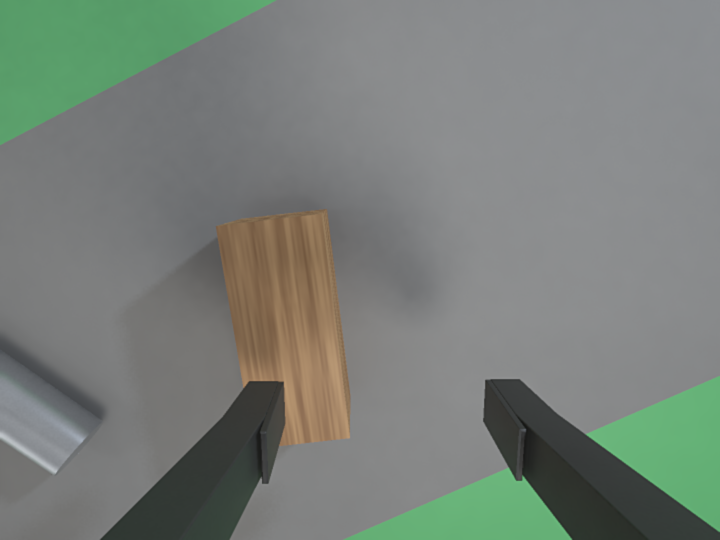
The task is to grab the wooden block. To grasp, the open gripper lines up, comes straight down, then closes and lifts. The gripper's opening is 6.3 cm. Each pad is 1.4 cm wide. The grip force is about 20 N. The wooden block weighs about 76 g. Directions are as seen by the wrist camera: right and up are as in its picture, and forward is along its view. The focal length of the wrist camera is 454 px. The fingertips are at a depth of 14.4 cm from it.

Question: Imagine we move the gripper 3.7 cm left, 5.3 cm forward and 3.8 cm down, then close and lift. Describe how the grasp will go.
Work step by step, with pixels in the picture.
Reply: Open fingertips: (219, 454) and (365, 452)
Their height above the table: 2.2 cm
Way in: clear.
Between the pads: nothing. They close 0.5 cm to the side of it.
Answer: The fingers miss it, and close on air.
